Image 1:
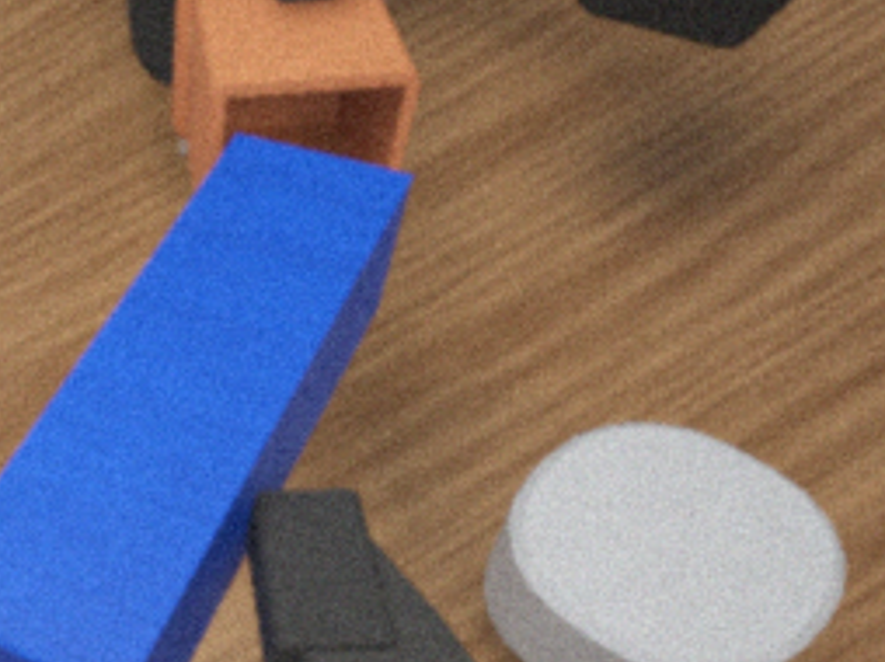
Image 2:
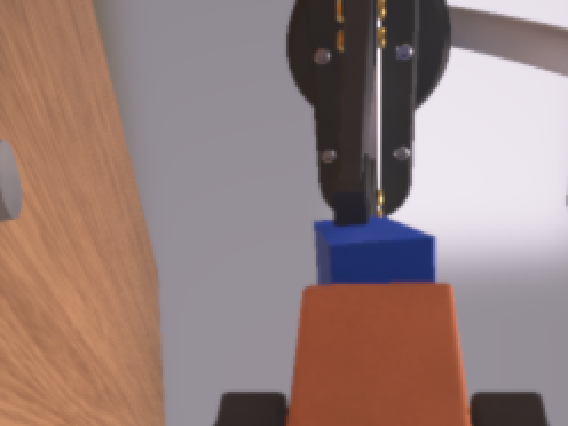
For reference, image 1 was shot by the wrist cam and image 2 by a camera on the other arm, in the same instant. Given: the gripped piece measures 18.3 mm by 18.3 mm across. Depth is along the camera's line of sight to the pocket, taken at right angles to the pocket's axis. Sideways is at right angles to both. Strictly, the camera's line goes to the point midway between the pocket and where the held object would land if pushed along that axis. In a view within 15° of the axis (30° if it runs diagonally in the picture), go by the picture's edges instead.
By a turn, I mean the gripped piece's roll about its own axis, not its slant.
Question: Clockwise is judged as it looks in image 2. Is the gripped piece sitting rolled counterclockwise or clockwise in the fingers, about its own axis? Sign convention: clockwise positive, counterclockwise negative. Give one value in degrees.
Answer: 2
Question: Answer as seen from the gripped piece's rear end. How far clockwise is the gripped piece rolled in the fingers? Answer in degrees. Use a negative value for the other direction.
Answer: -2
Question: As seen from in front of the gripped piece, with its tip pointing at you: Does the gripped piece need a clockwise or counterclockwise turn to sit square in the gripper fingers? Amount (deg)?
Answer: Counterclockwise, 2°
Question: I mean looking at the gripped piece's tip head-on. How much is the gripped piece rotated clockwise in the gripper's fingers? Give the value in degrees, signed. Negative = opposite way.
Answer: 2
